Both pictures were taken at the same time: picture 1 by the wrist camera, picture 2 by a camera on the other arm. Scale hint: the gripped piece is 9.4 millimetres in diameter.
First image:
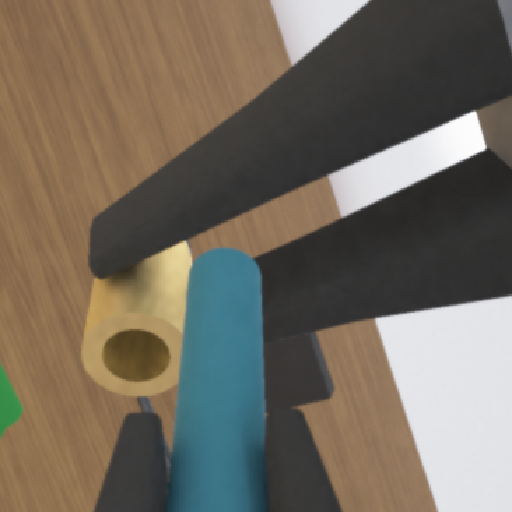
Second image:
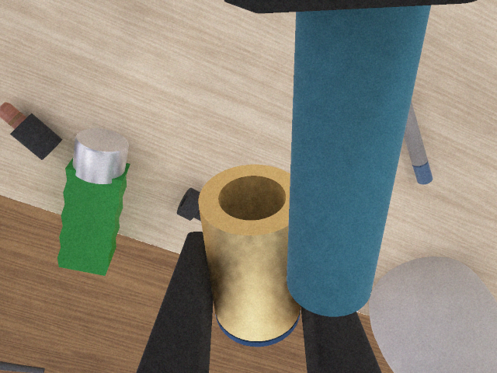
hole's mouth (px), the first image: (136, 356)
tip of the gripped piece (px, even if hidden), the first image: (224, 274)
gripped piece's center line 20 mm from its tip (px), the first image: (221, 375)
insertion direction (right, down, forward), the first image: [0.01, -0.58, 0.81]
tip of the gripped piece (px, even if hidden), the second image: (328, 285)
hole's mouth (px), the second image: (252, 196)
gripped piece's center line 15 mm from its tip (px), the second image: (340, 179)
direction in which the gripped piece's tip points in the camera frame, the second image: [0.02, 0.80, 0.60]
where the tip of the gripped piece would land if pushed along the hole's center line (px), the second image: (327, 294)
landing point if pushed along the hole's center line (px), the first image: (224, 268)
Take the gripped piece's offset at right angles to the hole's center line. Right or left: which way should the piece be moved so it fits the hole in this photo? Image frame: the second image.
left
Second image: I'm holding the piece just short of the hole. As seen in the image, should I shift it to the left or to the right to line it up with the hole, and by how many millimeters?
To the left, 9.8 mm
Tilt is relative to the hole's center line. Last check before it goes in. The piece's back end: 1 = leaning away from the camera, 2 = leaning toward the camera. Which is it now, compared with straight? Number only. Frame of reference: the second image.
1
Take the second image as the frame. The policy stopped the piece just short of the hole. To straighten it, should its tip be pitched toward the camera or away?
Its tip should be pitched away from the camera.
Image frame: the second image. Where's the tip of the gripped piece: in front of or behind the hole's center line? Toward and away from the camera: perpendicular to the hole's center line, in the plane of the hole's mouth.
in front
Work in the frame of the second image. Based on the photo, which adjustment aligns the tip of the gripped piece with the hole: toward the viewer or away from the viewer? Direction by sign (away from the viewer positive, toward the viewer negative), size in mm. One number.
+17.0
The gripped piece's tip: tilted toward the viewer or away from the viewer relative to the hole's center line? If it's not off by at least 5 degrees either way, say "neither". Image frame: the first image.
neither
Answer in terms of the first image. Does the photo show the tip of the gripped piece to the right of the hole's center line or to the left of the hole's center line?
right
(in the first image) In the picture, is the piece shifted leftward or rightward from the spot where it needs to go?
It's shifted rightward.
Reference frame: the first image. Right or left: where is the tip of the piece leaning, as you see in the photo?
right
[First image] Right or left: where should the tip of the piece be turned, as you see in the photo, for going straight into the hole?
left
